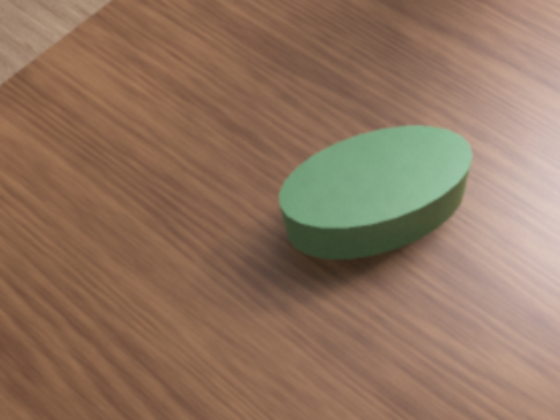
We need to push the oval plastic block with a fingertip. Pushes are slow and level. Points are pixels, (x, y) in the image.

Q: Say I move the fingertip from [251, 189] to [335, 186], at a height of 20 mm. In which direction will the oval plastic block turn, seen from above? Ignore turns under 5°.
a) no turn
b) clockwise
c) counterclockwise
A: a
